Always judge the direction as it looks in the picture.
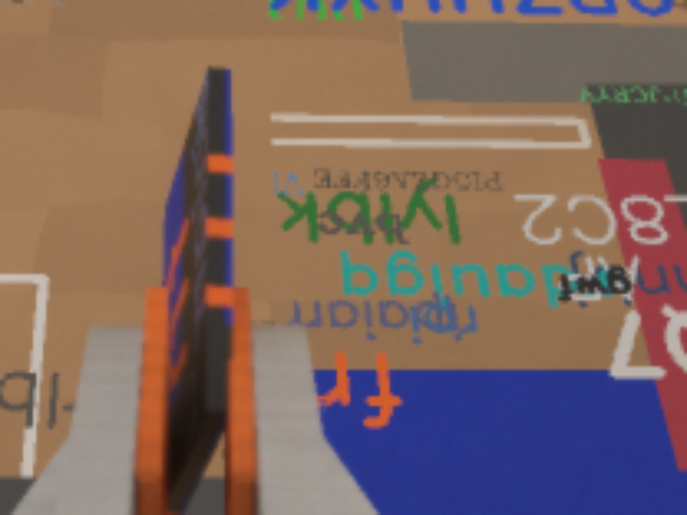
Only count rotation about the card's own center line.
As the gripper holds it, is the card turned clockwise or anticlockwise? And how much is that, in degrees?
10 deg clockwise
